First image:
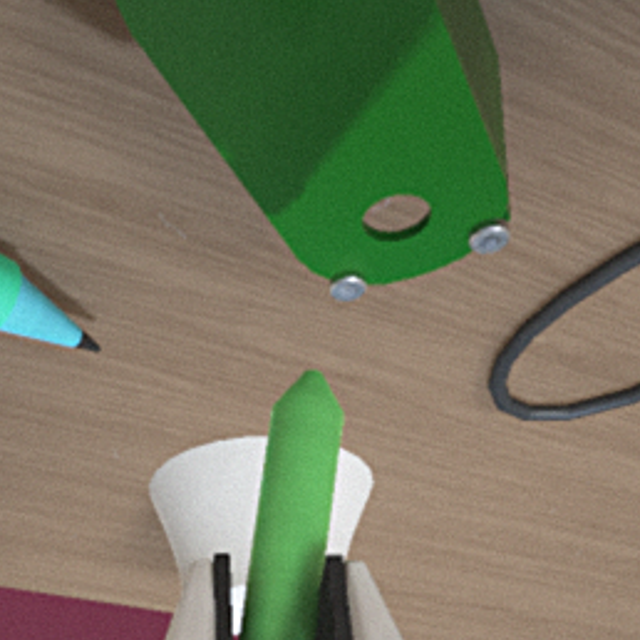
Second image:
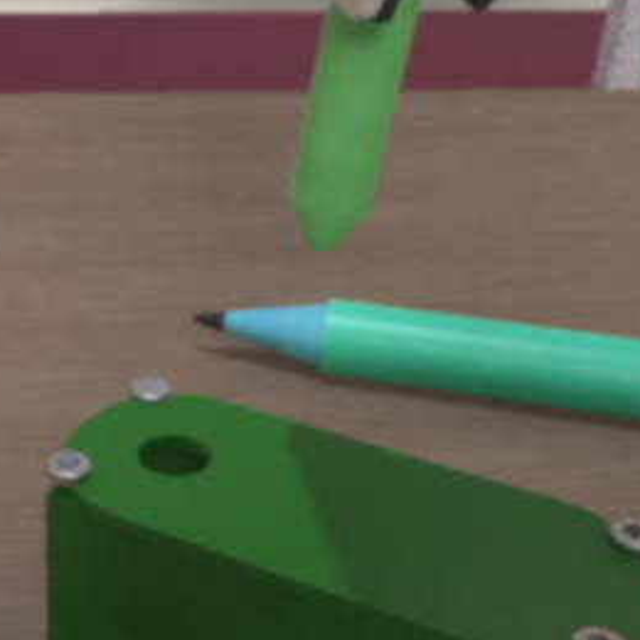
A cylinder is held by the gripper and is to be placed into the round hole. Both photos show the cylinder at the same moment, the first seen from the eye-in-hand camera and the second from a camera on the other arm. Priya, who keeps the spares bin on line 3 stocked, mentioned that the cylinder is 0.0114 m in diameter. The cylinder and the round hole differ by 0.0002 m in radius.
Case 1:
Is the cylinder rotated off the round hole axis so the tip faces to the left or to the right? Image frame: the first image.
Right

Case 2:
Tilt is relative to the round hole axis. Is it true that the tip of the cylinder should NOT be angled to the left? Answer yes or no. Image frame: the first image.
no

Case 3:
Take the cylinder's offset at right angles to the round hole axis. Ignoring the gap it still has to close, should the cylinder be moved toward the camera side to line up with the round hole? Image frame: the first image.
No

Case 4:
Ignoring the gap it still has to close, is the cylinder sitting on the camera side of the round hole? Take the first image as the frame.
Yes

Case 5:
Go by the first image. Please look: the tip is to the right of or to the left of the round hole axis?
Left

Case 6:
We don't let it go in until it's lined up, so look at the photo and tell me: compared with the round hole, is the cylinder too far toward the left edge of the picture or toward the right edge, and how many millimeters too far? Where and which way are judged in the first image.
Toward the left edge, 14.5 mm
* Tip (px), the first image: (312, 375)
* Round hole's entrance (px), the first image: (396, 219)
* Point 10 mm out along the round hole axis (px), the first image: (399, 269)
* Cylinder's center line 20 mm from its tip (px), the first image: (296, 491)
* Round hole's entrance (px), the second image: (174, 455)
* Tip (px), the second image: (318, 247)
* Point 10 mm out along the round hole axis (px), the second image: (177, 400)
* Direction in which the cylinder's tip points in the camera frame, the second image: [-0.14, 0.89, 0.43]
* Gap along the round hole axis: 35.5 mm
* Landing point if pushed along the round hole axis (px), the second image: (294, 456)
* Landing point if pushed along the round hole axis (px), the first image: (308, 181)

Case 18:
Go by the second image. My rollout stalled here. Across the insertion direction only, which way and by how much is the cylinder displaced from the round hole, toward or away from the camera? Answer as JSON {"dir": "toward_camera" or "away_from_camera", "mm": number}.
{"dir": "away_from_camera", "mm": 2.8}

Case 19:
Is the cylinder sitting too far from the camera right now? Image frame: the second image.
Yes

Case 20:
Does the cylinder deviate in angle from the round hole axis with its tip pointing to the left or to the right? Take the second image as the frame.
Left

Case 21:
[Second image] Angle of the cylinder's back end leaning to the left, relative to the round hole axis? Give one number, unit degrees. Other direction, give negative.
-6
